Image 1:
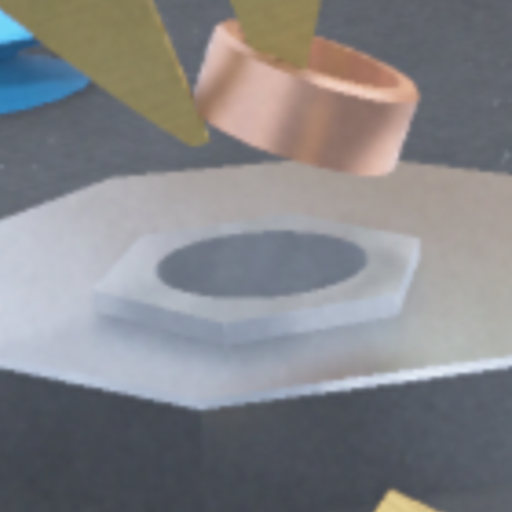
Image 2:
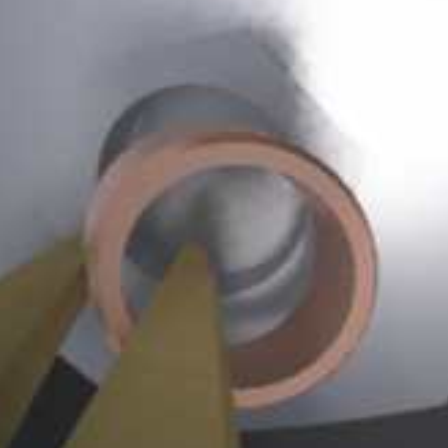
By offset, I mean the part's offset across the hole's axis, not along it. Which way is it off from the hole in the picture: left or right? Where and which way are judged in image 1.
Right
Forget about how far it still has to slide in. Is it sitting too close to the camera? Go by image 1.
Yes
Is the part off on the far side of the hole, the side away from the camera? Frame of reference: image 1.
No
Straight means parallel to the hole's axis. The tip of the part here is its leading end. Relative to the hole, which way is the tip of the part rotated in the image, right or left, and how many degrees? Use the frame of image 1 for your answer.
Left, 21 degrees
